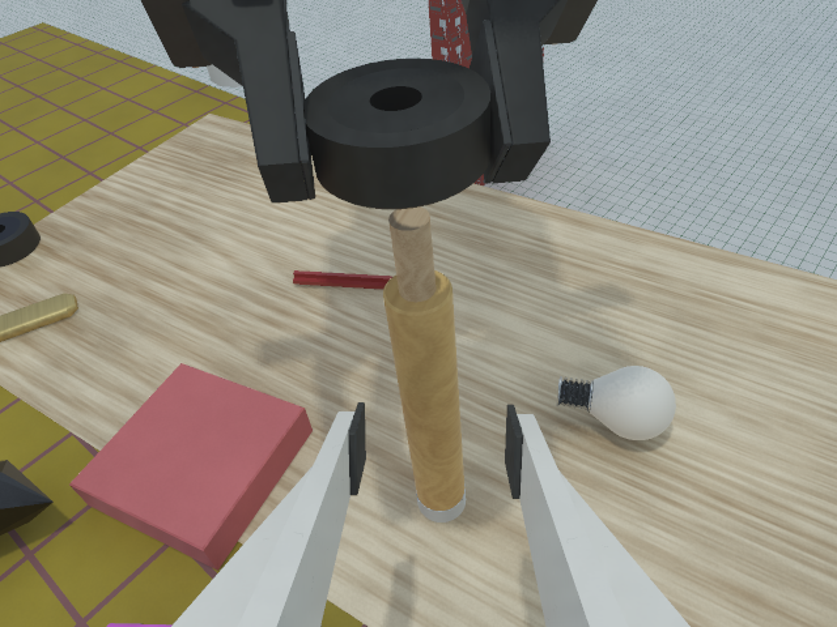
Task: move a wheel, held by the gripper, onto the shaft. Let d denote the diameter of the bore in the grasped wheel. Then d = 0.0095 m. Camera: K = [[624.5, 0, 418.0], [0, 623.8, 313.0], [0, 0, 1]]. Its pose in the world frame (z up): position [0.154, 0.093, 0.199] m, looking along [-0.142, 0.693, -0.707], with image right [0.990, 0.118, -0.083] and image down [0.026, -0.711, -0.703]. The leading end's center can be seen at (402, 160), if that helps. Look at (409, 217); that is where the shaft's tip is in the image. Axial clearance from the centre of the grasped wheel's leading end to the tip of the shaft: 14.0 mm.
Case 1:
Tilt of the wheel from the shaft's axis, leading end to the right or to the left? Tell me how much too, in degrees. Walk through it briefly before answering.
Leading end at (402, 160)
10 mm back along its center line: (397, 112)
If it were straight, that would be at (397, 112)
The difference has a component of 0.2 px to the right
At about 5.49 px/mm, that's 0.2 / 5.49 = 0.0 mm
Its tail end leans asin(0.0 / 10) = 0° that way
Final answer: 0°

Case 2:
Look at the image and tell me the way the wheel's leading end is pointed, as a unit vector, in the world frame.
[0.00, 0.00, -1.00]

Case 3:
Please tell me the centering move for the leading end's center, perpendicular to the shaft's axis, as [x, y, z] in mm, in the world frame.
[-0.1, 0.3, 0.0]

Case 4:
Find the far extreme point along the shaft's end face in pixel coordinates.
(407, 205)

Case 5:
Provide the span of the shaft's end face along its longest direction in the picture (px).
41 px

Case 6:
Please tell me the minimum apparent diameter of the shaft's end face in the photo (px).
25 px
